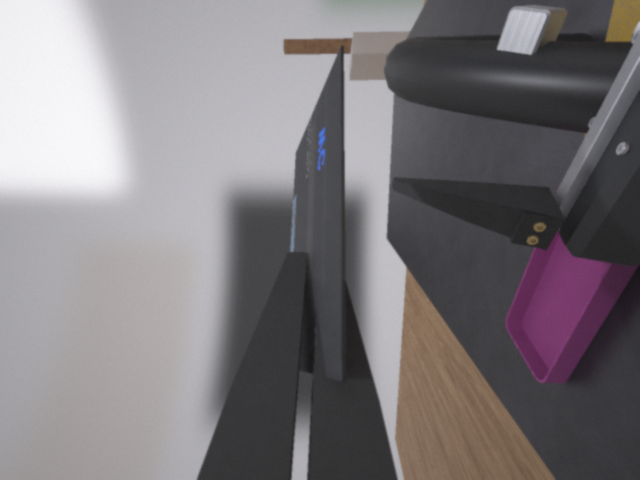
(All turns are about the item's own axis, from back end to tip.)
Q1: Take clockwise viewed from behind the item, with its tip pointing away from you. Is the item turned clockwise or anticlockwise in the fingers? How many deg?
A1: Clockwise, 15°
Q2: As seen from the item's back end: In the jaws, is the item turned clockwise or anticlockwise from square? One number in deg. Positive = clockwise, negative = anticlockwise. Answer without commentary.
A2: 15
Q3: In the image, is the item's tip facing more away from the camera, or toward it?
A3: Away
